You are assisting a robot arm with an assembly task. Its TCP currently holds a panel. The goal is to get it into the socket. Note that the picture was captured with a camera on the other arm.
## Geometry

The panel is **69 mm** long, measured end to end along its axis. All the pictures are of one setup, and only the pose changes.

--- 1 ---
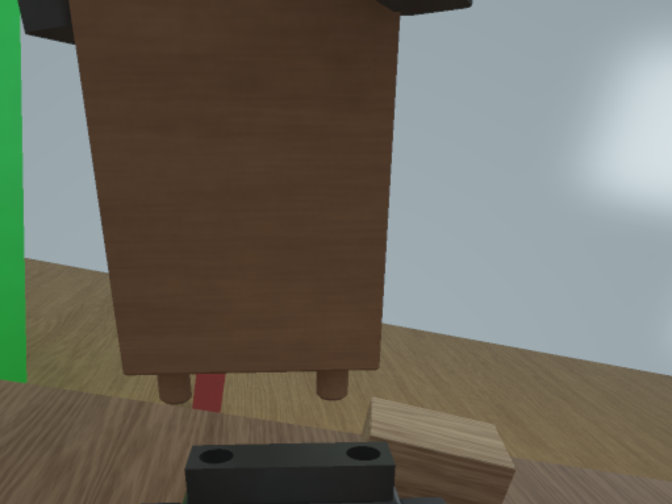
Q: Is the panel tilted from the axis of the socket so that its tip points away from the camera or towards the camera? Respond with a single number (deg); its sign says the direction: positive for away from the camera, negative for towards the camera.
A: 0
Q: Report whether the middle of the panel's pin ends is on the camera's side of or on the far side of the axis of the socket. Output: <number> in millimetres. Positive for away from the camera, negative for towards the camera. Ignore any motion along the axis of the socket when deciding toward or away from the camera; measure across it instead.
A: -1
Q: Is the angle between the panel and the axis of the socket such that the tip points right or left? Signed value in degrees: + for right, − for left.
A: 0
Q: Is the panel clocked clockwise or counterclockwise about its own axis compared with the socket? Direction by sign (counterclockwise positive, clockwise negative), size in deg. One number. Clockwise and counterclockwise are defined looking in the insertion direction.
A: 2
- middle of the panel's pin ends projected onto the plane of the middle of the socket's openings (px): [257, 457]

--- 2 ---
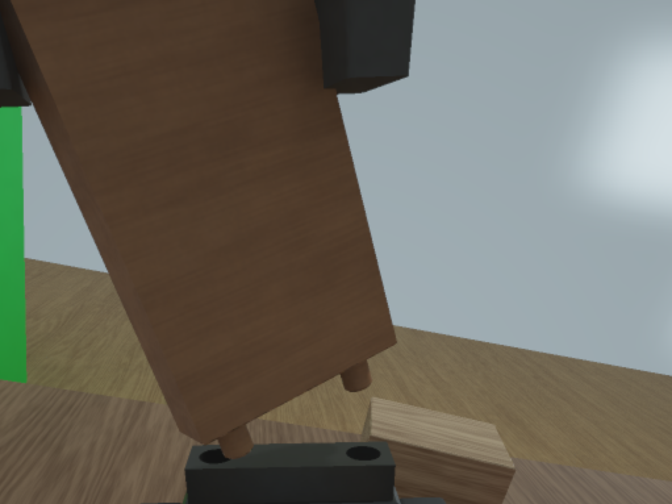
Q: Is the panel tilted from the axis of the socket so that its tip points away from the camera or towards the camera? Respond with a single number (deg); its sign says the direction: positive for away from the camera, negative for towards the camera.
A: 0
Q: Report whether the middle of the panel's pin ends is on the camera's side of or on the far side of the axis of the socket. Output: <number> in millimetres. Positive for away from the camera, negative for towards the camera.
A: 3
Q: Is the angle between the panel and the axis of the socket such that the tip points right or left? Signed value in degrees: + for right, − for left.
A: 17
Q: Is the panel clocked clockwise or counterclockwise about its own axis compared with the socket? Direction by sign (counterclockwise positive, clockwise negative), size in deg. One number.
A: 31
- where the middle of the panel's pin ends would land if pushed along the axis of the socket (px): [302, 448]

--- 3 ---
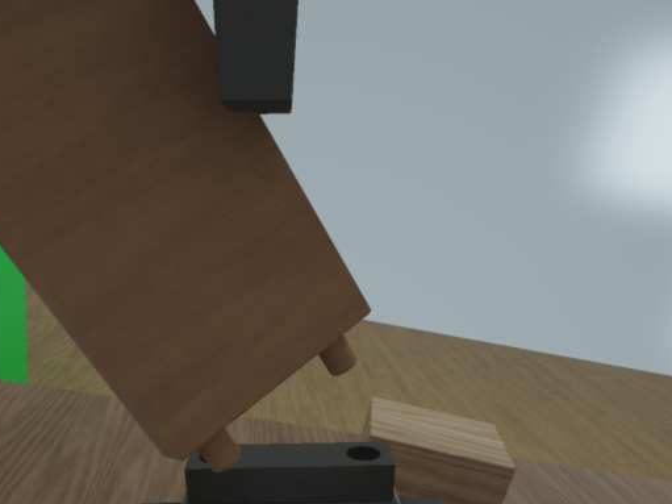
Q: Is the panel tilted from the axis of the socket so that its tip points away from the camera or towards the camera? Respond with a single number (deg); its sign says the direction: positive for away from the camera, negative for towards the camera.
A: -5
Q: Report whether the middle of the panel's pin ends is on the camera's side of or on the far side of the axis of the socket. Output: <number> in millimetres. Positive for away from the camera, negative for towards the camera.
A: -4
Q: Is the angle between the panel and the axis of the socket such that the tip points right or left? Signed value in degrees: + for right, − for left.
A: 32
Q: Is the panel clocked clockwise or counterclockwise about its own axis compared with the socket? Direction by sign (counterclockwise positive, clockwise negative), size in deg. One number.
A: 31
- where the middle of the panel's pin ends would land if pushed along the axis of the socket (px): [290, 464]

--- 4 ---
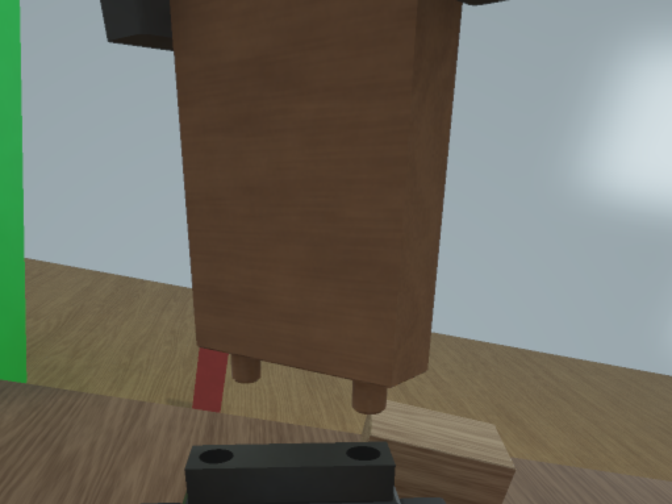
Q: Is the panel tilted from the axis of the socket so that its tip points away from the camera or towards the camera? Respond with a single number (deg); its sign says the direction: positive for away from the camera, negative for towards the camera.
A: -1
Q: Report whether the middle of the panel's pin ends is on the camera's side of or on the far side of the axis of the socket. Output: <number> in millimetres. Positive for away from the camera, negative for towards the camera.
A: 0
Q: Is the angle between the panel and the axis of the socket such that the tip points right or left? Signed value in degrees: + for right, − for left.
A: -1
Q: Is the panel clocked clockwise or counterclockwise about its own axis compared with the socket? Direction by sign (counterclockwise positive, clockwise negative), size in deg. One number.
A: -40
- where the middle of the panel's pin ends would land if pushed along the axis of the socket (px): [303, 454]

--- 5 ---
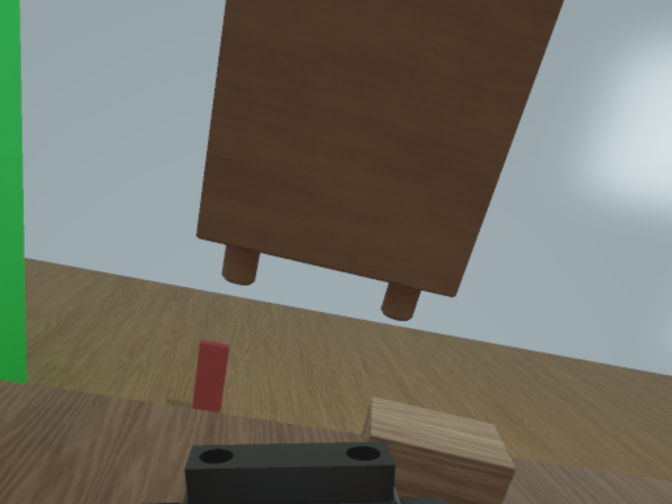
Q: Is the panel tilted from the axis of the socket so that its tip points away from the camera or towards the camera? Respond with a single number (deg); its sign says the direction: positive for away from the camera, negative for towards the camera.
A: 5
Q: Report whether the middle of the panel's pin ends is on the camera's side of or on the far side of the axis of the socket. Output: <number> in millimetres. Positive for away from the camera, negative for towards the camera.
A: 3
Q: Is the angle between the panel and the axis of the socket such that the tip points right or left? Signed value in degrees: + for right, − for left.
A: -14
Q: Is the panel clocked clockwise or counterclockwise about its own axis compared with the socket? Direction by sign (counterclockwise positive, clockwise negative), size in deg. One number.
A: 0
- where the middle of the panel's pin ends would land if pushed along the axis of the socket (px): [317, 448]

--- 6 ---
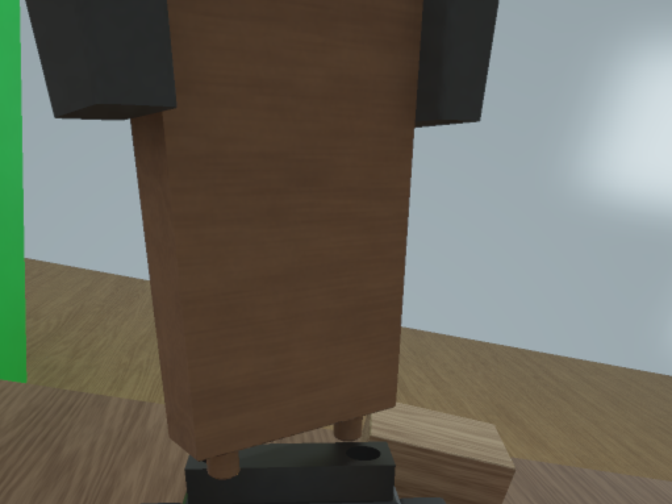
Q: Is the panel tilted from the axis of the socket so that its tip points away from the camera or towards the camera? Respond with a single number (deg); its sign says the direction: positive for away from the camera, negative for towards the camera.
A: 0
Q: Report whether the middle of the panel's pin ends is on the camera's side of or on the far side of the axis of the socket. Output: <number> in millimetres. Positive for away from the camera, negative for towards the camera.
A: 0
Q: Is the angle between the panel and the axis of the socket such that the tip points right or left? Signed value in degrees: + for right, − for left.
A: 0
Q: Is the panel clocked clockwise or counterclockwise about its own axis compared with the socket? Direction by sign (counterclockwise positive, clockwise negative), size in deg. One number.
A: 33
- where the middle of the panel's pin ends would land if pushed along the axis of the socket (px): [289, 455]

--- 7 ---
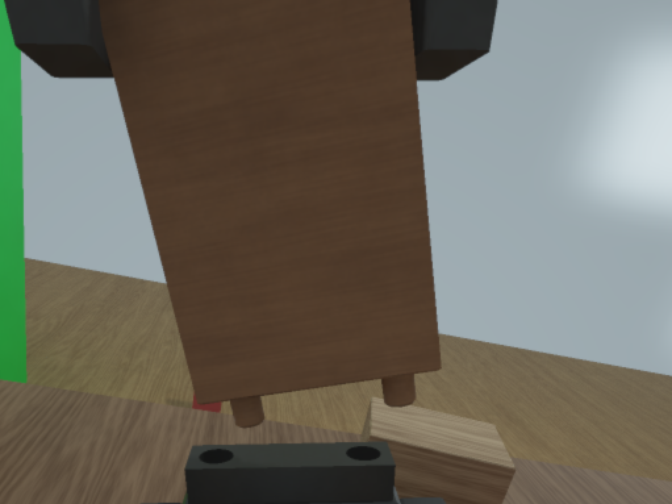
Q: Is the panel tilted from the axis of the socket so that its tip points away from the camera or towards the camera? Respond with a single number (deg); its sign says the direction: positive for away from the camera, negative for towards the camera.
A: -4
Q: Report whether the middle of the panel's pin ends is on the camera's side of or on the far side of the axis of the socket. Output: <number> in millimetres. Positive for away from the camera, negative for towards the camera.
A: 0
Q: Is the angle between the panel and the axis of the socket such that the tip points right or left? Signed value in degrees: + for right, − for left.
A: 10
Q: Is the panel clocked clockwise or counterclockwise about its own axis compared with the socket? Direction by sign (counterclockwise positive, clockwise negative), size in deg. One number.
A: -8
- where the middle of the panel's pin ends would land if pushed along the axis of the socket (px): [323, 454]

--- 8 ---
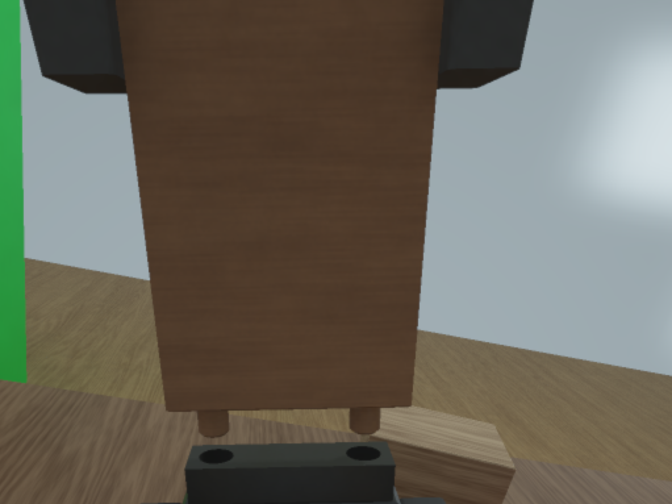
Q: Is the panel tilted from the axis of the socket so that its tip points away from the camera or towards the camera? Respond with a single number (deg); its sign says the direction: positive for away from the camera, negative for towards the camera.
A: 0
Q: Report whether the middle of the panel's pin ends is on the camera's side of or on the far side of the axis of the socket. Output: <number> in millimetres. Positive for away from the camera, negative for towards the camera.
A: 0
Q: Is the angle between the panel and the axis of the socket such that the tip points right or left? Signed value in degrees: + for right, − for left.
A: 0
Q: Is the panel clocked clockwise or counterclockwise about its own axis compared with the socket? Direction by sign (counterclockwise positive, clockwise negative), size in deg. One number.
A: 0
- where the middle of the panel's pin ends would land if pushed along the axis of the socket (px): [289, 454]
